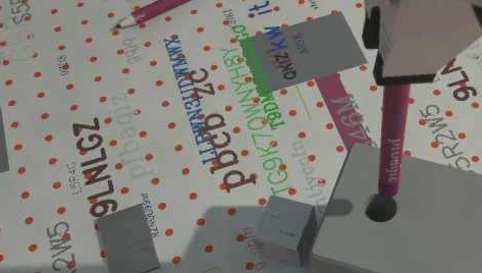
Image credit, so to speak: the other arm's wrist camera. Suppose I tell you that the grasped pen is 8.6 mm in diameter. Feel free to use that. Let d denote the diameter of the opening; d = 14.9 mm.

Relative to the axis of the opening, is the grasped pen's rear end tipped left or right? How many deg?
right, 0.2°
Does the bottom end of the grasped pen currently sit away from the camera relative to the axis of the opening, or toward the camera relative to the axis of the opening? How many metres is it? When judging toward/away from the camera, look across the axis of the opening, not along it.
away, 0.001 m
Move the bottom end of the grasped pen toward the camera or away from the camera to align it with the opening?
toward
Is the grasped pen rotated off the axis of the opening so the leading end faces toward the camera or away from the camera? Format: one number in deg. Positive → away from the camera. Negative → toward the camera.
0.4
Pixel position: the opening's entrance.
(380, 207)
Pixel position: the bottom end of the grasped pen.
(388, 190)
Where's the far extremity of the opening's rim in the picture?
(381, 193)
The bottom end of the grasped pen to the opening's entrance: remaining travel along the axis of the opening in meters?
0.013 m
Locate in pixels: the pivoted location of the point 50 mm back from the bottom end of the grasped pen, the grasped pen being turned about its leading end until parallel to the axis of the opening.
(394, 114)
